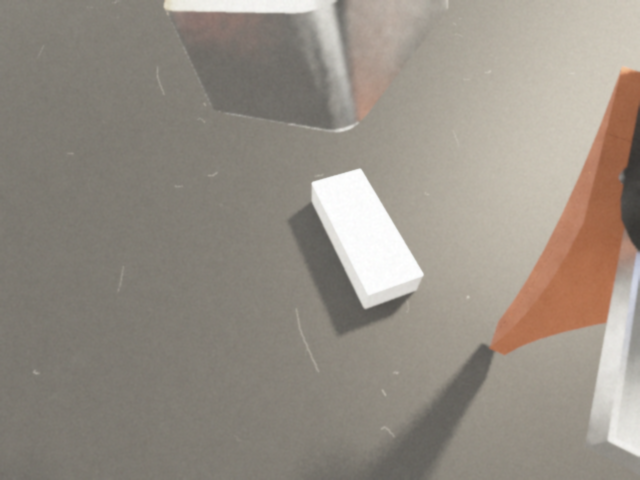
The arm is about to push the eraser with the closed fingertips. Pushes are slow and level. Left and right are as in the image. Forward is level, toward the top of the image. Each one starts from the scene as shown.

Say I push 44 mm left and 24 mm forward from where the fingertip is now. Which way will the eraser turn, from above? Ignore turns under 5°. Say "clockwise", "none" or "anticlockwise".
clockwise

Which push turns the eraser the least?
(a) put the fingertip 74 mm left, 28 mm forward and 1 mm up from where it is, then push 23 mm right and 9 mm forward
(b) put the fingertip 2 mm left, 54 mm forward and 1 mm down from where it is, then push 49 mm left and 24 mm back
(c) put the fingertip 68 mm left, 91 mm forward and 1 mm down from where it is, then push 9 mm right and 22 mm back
(c)

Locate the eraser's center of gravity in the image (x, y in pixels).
(362, 234)
